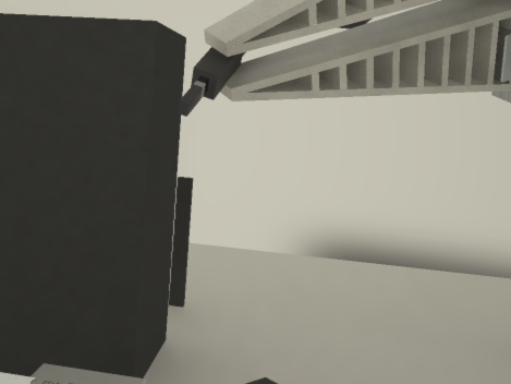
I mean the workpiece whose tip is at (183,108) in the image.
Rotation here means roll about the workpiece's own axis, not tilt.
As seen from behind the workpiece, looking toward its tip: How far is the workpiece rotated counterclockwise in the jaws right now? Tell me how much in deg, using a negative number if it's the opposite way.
17.5

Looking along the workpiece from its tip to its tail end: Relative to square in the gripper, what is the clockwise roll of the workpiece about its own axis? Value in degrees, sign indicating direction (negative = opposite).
17.5

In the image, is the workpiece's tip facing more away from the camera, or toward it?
toward

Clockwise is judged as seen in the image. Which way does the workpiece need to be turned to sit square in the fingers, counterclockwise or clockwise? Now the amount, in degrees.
17.5° counterclockwise
